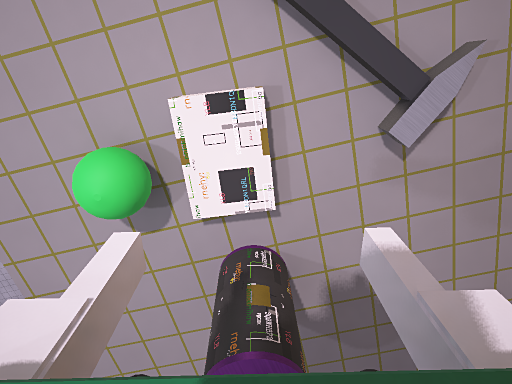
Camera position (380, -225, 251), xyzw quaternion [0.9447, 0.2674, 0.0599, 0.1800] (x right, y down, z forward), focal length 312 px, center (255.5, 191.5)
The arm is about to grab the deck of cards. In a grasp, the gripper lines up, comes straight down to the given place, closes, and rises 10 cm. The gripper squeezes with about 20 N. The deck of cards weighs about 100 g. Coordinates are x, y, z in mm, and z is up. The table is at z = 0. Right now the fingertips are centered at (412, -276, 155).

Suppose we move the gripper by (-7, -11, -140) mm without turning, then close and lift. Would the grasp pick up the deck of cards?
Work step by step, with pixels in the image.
Open fingertips: (185, 158) and (285, 157)
Their height above the table: 15 mm
Way in: a finger hits the deck of cards at (183, 150).
Answer: No
